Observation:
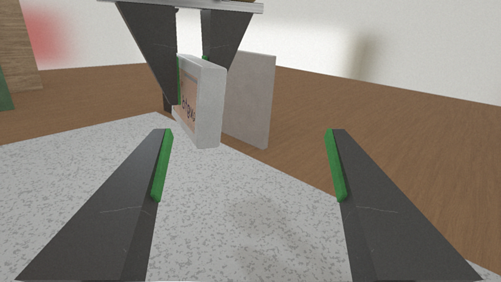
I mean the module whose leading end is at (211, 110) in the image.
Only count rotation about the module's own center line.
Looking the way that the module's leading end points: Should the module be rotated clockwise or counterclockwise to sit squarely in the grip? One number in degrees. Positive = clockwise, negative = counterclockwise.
5

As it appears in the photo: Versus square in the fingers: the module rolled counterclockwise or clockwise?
Clockwise
